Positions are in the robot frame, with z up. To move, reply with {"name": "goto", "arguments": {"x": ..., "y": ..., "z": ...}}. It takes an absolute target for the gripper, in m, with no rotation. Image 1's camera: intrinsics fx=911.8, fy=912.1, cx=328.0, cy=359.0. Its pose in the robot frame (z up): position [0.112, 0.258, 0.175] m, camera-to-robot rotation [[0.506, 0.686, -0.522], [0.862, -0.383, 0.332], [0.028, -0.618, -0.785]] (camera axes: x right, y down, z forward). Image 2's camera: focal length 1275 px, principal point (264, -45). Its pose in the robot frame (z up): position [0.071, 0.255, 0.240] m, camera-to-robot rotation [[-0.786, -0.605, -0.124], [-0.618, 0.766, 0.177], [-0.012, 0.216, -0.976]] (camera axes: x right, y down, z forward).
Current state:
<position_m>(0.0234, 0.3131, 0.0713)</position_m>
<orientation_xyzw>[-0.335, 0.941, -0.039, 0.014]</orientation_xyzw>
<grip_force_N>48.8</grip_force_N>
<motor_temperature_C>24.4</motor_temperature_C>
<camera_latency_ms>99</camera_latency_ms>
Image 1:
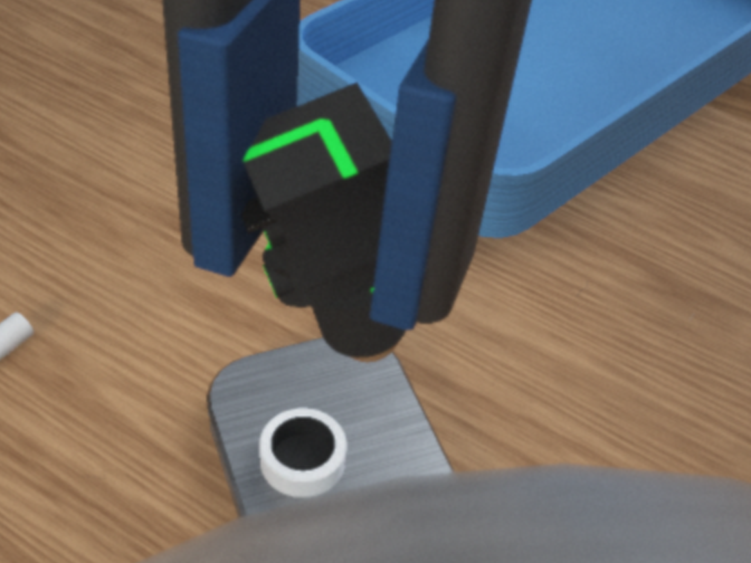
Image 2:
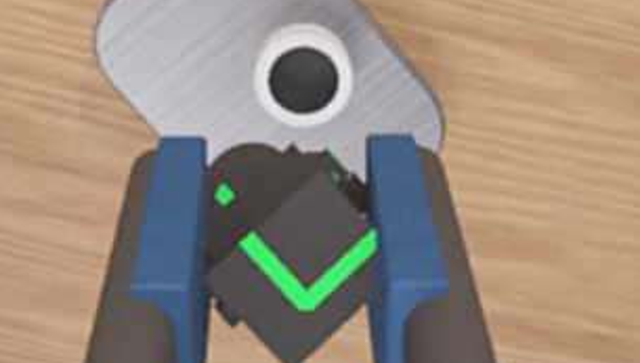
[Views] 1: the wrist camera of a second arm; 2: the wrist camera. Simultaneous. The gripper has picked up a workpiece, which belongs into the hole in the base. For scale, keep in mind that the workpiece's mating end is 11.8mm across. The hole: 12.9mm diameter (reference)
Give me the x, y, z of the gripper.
(0.0234, 0.3131, 0.0713)
